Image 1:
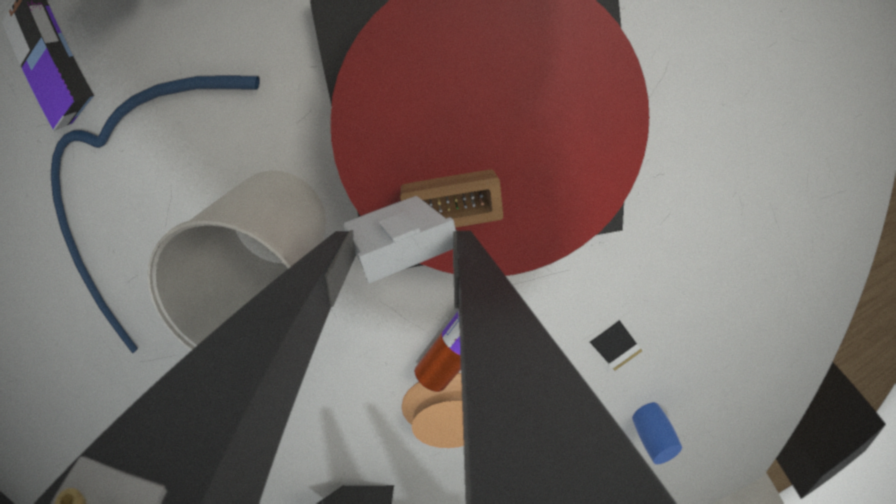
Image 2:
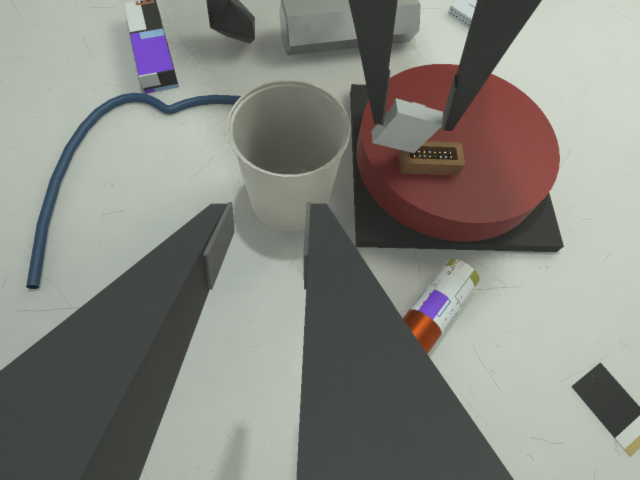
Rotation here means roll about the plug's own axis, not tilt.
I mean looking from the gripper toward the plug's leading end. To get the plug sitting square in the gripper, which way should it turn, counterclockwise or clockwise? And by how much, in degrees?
clockwise, 11.9°

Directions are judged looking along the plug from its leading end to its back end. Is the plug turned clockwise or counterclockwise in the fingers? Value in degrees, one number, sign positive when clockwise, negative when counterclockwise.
11.9

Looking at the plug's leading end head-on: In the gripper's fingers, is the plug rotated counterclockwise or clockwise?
clockwise

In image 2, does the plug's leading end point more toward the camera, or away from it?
away
